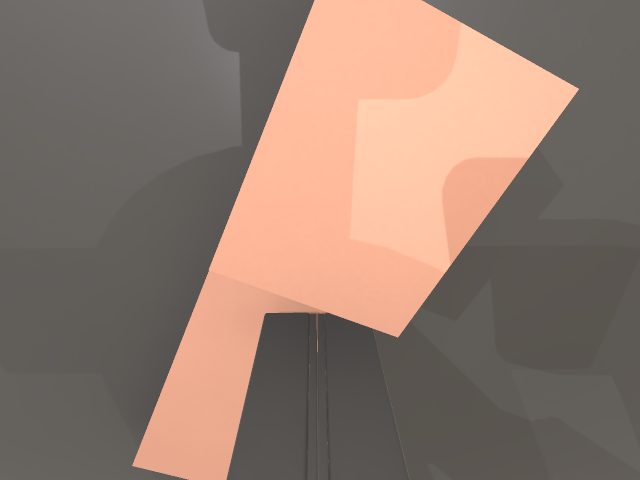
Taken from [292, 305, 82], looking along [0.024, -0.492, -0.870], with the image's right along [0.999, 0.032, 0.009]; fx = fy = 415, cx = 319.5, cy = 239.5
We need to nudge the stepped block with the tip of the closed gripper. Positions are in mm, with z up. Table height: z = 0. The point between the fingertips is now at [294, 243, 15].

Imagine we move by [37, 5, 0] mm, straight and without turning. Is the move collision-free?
Yes

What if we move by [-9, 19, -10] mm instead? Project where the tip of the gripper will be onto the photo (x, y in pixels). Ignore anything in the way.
[277, 235]

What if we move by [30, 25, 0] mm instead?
[482, 239]
